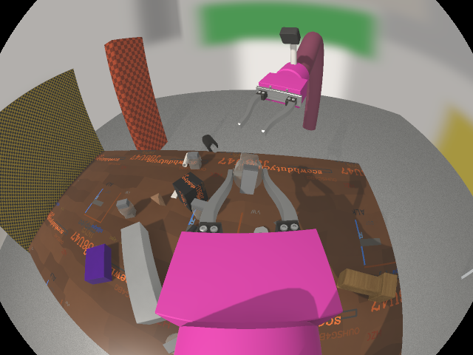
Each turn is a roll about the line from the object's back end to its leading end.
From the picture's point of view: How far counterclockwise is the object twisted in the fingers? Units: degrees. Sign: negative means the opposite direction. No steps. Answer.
-10.1
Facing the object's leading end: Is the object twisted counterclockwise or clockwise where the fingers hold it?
counterclockwise
